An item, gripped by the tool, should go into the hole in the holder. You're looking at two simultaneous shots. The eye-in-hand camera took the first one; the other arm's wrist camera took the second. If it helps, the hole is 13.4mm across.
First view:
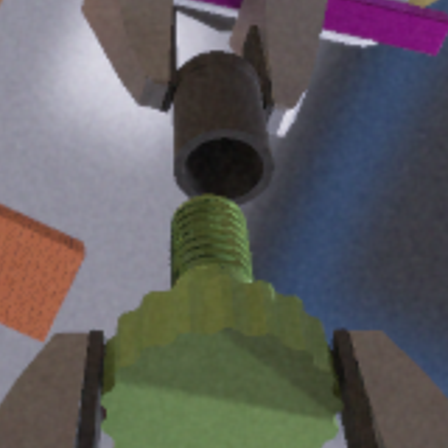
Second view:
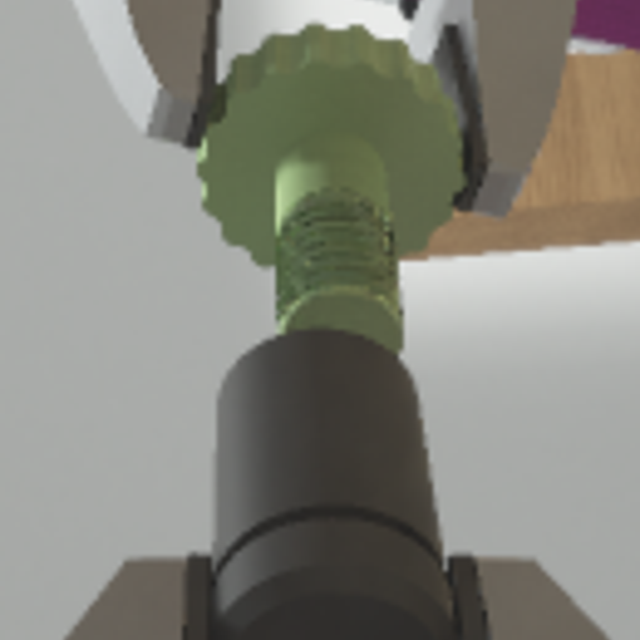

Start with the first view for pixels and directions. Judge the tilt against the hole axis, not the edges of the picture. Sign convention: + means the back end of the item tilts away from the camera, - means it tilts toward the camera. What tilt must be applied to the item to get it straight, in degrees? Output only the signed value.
+3
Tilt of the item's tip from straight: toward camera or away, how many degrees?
Away, 3°
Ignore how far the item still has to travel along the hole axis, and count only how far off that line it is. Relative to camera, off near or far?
Far
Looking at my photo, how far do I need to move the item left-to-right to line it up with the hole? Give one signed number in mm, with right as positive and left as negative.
+3.2 mm
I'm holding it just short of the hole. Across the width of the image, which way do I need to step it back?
To the right.
